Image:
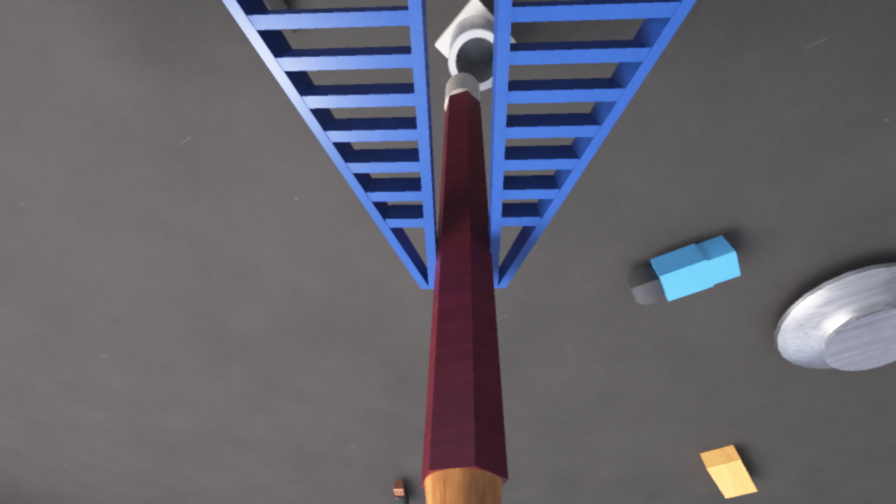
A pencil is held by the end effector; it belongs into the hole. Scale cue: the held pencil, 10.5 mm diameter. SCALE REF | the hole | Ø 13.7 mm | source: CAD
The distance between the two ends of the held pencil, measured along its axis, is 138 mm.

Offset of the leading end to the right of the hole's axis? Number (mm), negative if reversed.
-4.7
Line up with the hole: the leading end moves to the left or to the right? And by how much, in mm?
4.7 mm right
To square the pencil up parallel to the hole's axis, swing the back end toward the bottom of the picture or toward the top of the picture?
Up
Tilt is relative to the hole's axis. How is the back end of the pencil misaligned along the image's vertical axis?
Tilted down
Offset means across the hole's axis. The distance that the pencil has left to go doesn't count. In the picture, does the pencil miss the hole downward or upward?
It misses downward in the picture.
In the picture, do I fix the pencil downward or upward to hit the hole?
Fix it upward in the picture.
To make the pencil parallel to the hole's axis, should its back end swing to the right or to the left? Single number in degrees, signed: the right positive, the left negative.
0
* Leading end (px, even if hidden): [462, 88]
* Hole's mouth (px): [477, 61]
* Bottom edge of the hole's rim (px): [476, 83]
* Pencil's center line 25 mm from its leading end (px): [462, 125]
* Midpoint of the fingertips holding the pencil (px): [463, 281]
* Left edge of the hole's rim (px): [456, 61]
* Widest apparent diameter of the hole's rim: 46 px
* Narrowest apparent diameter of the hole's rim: 43 px
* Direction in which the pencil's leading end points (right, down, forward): [0.02, -0.68, 0.74]
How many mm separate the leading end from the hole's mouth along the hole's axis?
Unclear when looking along the axis: probably 0 to 14 mm. A side view would help.
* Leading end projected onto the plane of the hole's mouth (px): [462, 80]
